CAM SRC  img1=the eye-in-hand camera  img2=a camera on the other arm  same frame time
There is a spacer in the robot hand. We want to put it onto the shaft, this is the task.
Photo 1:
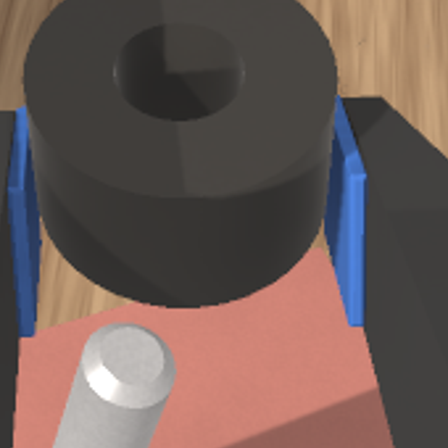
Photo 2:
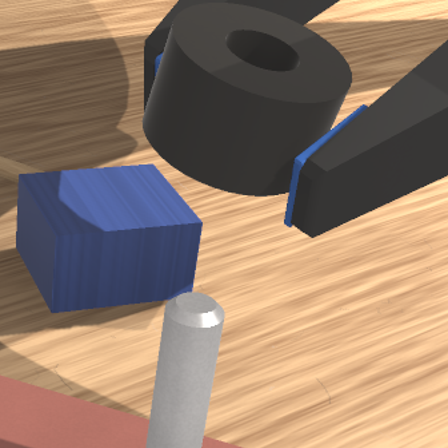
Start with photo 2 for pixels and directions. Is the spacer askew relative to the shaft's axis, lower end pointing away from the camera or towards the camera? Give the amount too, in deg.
7° away
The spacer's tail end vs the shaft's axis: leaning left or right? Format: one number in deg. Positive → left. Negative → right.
-11
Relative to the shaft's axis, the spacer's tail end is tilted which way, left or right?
right
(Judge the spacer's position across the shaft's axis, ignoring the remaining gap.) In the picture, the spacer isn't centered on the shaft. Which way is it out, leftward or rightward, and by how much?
Rightward, 1 mm
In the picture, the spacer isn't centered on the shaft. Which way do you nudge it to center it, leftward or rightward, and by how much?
Leftward, 1 mm
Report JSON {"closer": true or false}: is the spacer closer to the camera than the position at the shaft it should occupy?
{"closer": true}
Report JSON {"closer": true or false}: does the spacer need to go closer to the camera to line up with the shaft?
{"closer": false}
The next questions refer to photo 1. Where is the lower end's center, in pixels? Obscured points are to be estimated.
[180, 183]
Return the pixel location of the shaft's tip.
[132, 355]
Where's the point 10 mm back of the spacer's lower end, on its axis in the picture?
[179, 127]
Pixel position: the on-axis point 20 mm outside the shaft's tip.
[163, 266]
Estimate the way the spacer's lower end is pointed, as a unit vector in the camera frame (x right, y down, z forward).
[0.07, 0.74, 0.67]
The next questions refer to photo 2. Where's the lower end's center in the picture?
[226, 143]
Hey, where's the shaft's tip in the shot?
[196, 302]
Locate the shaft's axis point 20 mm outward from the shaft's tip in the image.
[209, 215]
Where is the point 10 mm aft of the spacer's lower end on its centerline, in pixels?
[244, 96]
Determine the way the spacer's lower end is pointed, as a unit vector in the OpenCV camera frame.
[-0.22, 0.69, 0.69]
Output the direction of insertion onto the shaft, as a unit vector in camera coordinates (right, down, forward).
[-0.06, 0.81, 0.58]
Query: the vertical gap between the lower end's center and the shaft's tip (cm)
3.6
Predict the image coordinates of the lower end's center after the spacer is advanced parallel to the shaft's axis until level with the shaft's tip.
[200, 305]
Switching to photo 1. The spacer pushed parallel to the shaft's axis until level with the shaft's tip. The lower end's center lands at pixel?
[121, 353]
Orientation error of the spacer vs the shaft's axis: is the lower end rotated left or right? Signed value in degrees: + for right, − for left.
12
